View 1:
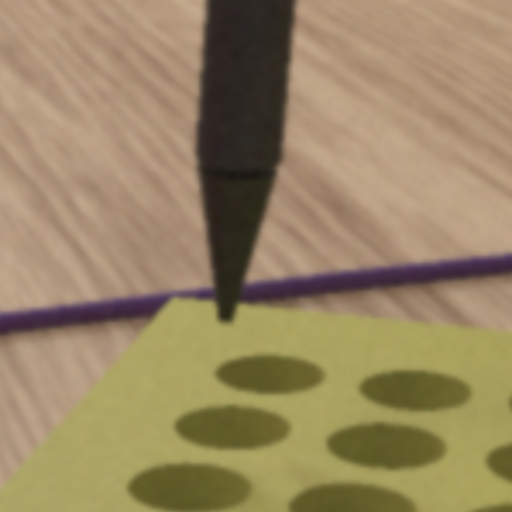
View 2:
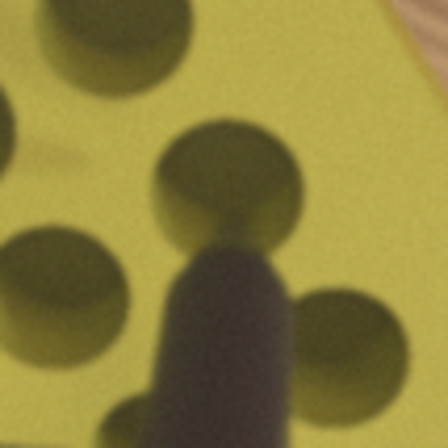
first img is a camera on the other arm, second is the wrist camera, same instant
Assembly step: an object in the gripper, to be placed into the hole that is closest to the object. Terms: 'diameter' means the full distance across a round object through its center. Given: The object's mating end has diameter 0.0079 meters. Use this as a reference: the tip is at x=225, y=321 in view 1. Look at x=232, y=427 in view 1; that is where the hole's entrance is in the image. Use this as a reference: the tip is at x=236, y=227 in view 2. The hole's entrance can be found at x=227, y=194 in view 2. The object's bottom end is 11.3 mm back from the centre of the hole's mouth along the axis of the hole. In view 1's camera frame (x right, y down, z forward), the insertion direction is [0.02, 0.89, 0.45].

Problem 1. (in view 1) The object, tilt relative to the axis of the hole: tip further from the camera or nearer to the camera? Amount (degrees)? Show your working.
If it were straight, the object would be seen about 71° from end-on
It's seen about 71° from end-on
Its rear end leans 71 - 71 = 0°
So: 0 degrees
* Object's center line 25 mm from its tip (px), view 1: x=245, y=65
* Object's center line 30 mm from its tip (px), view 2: x=220, y=394
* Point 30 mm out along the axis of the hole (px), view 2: x=226, y=326
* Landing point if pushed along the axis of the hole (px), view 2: x=236, y=184
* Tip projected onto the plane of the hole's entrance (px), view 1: x=222, y=427

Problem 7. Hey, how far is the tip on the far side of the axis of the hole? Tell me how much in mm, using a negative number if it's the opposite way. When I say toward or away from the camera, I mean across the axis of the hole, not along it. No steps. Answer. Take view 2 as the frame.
-0.8
